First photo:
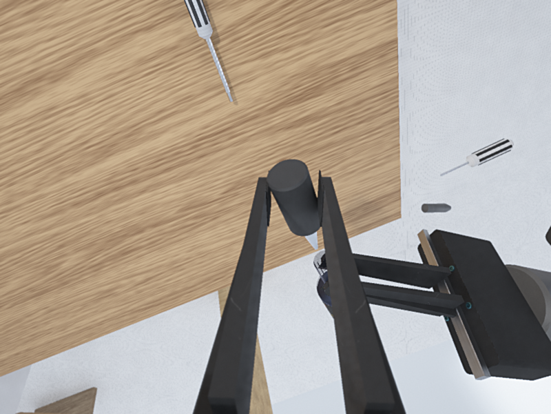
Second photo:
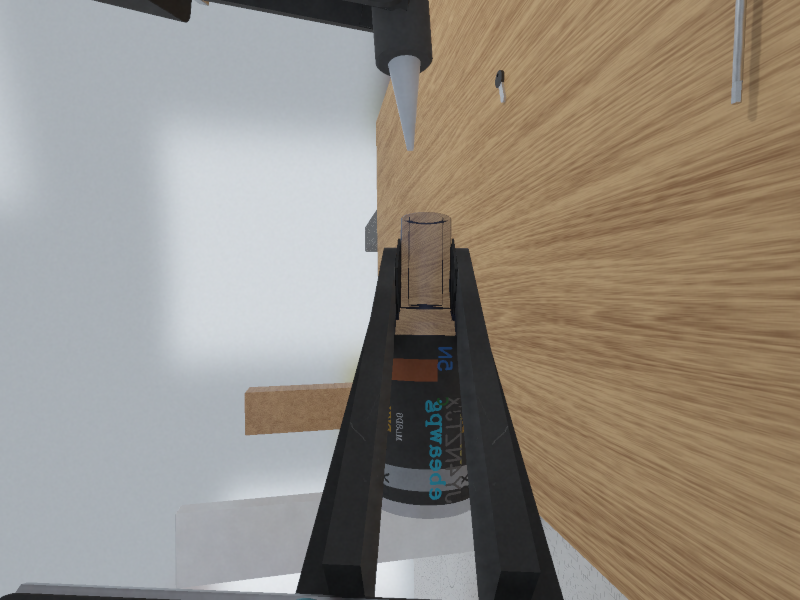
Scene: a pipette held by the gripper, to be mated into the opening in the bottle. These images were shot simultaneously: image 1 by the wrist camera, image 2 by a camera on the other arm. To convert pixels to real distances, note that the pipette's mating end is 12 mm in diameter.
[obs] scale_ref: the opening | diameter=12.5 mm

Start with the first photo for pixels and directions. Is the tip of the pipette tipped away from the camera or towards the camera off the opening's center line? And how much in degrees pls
Away, 6°

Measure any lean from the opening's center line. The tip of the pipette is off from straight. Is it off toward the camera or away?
away

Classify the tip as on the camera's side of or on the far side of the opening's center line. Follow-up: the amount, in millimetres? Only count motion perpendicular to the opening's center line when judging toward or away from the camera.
Camera's side, 6 mm
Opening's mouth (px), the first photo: (325,260)
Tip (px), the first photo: (316,248)
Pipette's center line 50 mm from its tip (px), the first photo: (298,203)
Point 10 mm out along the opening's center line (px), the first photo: (321,252)
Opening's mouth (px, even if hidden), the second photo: (426,218)
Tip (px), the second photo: (410,150)
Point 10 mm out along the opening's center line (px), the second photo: (426,191)
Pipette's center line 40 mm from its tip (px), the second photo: (402,41)
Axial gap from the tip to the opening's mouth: 26 mm
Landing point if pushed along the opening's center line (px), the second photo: (409,218)
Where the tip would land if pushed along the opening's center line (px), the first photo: (326,267)
